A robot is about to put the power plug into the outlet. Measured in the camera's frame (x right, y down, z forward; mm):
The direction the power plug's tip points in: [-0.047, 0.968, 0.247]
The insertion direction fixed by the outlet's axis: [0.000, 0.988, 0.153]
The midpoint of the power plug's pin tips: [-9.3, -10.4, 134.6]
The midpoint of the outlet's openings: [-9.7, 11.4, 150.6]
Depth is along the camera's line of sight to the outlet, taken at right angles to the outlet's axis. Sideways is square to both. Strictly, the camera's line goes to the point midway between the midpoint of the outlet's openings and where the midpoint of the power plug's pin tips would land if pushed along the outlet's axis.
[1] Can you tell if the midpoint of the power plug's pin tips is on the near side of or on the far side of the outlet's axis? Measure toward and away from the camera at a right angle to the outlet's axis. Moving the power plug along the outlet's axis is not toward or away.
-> Near side
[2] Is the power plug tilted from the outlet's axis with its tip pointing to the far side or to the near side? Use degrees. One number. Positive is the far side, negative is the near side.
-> +6
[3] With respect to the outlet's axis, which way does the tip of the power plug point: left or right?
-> Left
